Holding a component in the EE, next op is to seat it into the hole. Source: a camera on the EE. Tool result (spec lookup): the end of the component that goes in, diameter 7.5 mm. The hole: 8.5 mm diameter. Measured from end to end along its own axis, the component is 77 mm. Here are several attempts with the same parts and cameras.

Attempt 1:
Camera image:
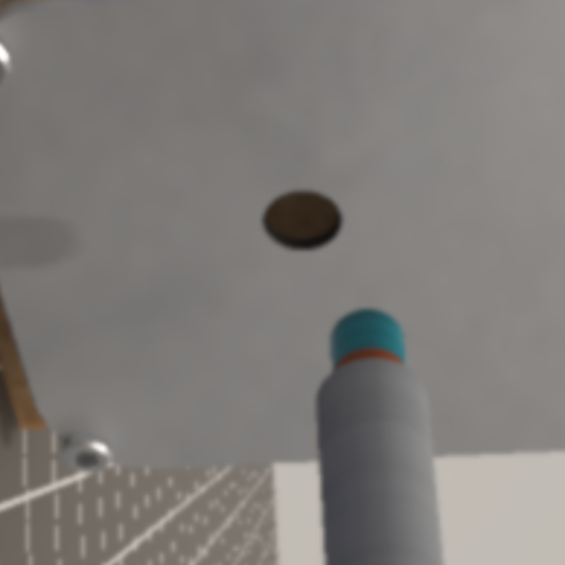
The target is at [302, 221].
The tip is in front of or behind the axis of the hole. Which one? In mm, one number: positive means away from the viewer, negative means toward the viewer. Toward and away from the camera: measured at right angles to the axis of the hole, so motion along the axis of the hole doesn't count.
0.6
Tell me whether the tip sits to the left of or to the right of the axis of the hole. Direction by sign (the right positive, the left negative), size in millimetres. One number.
6.4
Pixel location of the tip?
[366, 336]
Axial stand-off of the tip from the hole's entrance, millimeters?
17.8 mm

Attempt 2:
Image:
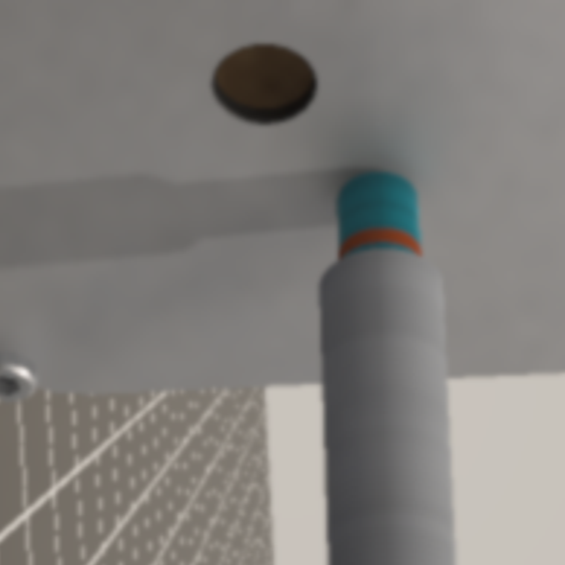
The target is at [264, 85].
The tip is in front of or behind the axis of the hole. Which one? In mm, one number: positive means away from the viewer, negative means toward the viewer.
13.6
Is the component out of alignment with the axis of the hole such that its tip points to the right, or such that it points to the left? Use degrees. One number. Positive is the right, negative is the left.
1
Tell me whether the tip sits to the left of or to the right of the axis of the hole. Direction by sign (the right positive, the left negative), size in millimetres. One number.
9.6
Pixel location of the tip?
[377, 197]
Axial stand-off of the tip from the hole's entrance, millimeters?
0.4 mm
